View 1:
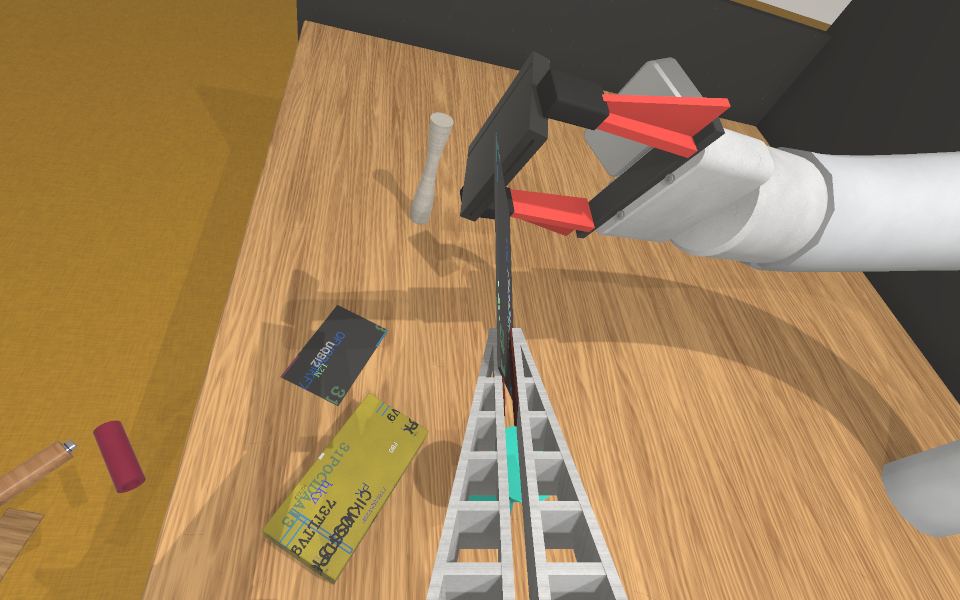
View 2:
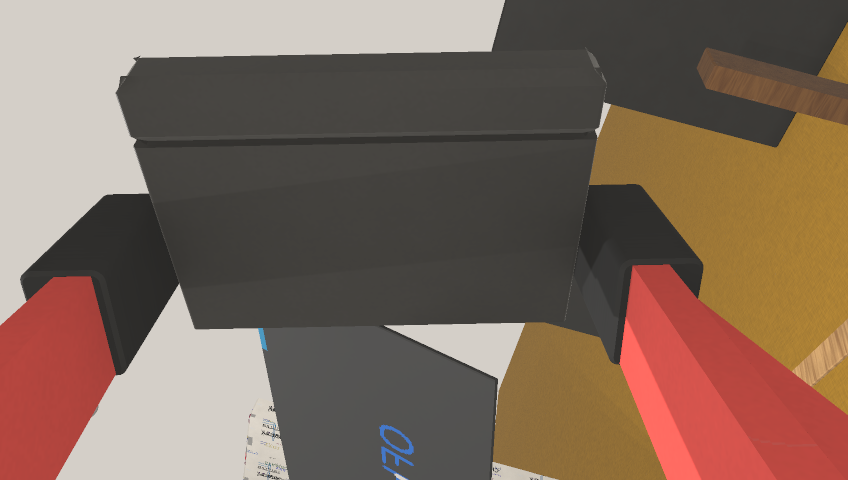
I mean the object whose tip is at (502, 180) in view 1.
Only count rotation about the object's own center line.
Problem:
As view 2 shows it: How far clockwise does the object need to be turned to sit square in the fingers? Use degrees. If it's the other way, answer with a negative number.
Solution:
-8.6
